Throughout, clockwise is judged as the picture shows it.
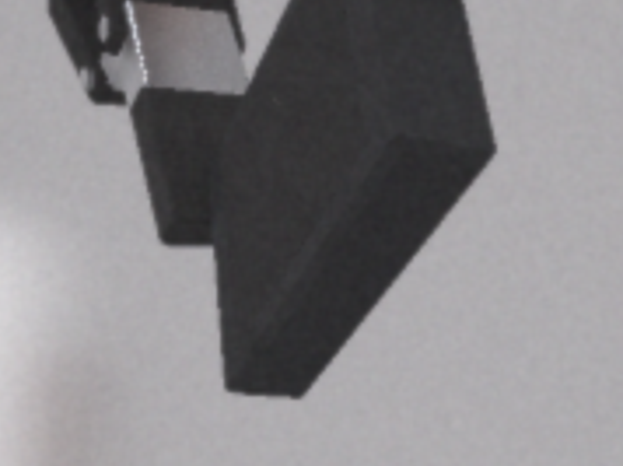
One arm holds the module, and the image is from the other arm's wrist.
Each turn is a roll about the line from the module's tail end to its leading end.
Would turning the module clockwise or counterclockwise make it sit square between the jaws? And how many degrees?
3° clockwise

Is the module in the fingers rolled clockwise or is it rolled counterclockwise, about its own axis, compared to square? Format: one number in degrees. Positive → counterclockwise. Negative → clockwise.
3
